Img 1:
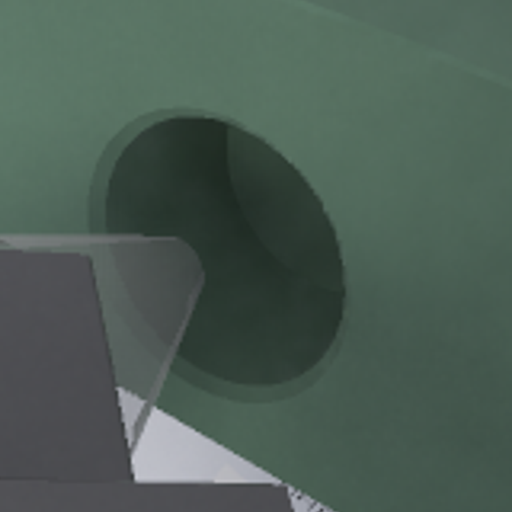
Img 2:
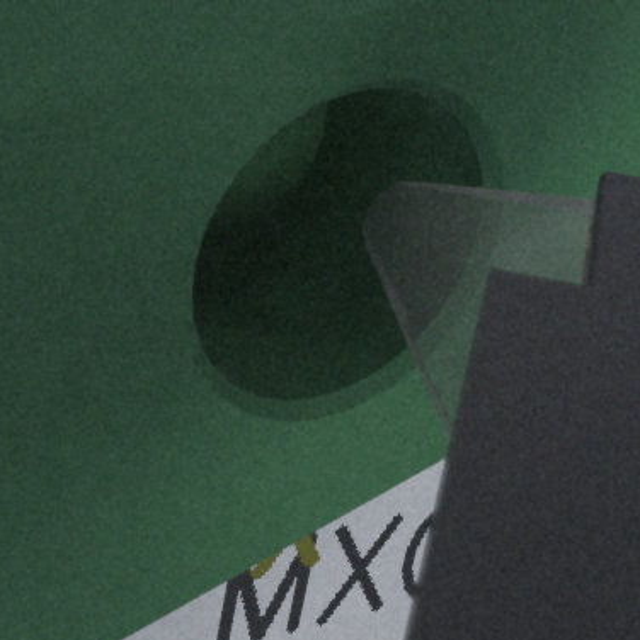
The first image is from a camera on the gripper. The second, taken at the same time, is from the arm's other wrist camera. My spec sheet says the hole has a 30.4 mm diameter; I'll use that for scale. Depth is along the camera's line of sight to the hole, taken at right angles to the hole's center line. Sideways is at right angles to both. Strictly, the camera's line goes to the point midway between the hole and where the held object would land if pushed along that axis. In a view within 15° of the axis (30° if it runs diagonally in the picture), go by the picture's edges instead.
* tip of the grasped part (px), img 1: [176, 267]
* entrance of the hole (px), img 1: [211, 260]
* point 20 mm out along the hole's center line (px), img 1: [88, 344]
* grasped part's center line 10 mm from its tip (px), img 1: [118, 306]
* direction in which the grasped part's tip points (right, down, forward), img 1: [0.71, -0.42, 0.57]
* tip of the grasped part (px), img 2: [396, 218]
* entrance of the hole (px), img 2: [358, 259]
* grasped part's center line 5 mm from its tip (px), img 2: [432, 245]
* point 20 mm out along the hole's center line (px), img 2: [512, 377]
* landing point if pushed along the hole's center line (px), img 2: [395, 217]
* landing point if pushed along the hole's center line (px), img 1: [177, 267]
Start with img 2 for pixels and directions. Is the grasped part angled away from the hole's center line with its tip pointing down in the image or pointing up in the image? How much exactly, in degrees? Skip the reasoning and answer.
0°
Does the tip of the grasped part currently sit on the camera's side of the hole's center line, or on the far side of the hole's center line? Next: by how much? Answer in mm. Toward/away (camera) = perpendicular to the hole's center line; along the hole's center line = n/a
far side, 0.5 mm
